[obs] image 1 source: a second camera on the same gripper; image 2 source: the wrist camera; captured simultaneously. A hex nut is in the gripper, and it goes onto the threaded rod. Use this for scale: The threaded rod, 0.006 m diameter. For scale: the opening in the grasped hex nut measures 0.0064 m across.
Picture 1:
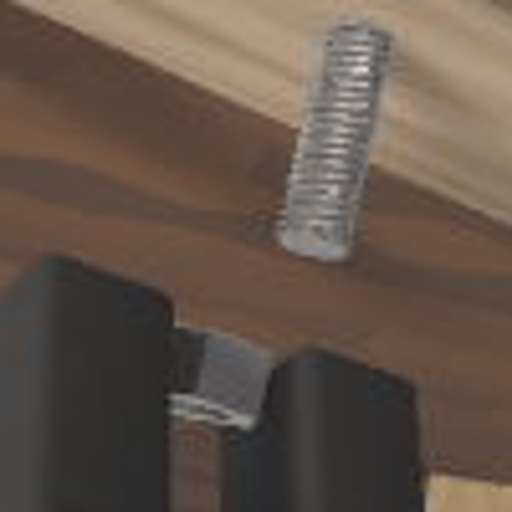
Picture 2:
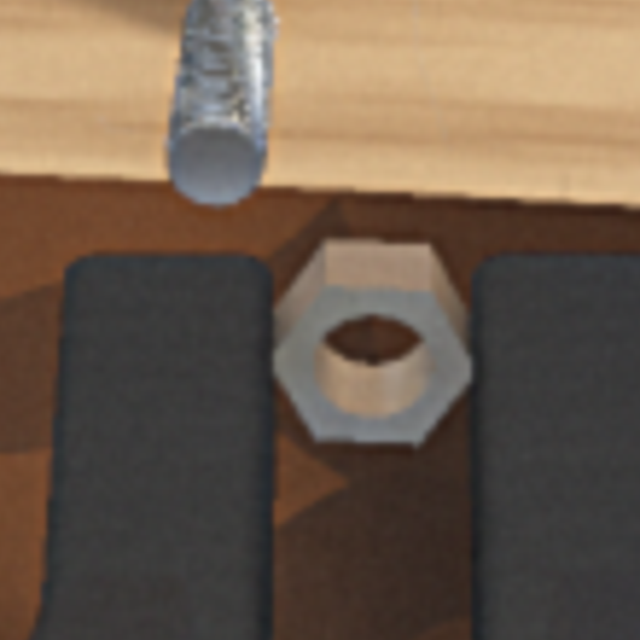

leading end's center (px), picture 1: (206, 340)
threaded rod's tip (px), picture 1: (312, 246)
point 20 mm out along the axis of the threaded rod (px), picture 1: (258, 496)
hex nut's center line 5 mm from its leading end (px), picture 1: (189, 406)
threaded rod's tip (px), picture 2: (215, 164)
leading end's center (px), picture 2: (372, 316)
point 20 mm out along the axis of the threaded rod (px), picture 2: (194, 365)
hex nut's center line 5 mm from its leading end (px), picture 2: (372, 365)
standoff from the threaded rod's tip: 1.1 cm
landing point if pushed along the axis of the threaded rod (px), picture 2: (373, 213)
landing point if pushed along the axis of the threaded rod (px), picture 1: (237, 202)

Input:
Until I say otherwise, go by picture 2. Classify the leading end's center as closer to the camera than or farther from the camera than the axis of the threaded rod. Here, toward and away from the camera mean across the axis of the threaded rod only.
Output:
farther

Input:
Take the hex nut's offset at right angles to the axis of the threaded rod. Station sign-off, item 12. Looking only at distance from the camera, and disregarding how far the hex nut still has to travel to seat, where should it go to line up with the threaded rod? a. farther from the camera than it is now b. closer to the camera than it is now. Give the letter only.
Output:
b

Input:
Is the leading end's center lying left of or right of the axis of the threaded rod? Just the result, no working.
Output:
right

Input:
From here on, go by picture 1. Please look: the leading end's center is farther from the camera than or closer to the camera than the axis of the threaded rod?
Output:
closer

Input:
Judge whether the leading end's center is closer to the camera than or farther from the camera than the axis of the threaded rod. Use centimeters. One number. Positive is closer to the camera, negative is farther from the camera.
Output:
0.7
